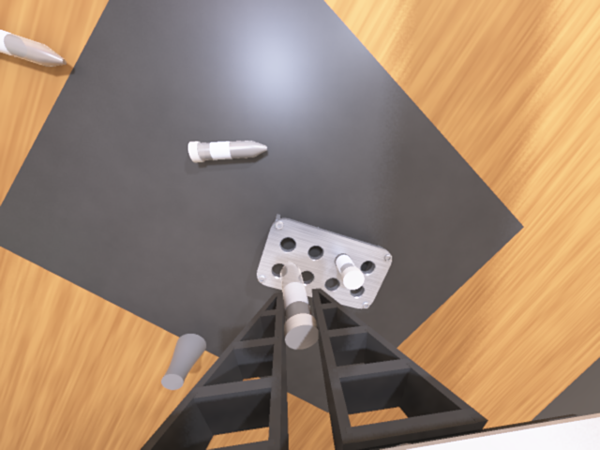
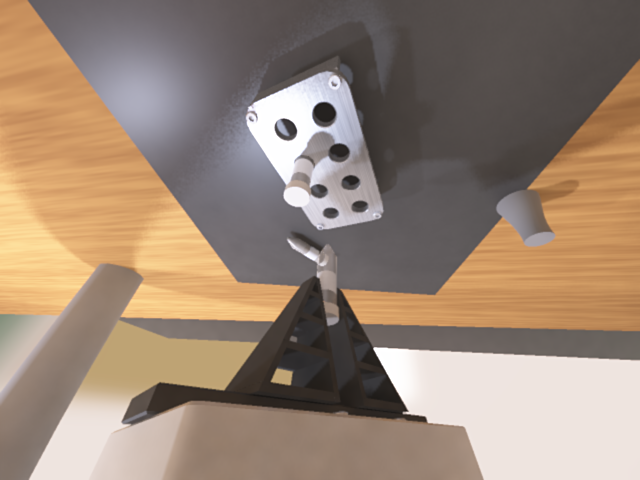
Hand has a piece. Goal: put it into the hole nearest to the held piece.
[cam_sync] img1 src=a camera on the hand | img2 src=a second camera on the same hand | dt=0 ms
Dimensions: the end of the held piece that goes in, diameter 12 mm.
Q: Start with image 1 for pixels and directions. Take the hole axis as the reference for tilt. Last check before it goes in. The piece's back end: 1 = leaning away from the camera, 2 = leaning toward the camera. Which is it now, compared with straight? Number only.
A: 1
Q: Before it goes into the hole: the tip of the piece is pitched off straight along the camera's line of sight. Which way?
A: Toward the lens
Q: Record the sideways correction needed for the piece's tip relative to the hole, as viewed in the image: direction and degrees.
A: Right, 5°
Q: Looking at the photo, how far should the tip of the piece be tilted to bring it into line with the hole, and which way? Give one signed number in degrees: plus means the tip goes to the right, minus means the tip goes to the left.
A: 5°
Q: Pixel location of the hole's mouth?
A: [288, 245]
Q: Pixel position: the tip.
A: [288, 262]
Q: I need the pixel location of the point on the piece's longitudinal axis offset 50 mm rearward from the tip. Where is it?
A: [301, 329]
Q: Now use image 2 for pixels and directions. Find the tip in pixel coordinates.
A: [327, 245]
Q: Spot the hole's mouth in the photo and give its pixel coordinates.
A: [330, 213]
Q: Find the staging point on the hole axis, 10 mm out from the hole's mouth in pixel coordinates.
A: [330, 223]
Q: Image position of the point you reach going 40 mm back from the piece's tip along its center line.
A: [325, 296]
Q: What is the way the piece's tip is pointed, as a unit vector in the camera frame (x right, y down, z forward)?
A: [0.03, -0.69, 0.73]
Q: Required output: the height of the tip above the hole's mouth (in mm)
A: 30.8 mm
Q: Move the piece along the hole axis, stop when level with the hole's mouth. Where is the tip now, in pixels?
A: [330, 213]
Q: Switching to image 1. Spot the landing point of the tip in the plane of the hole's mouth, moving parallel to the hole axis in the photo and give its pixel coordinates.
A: [288, 245]
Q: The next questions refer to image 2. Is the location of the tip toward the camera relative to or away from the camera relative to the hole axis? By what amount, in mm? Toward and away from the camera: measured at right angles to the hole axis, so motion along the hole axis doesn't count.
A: 0.0 mm
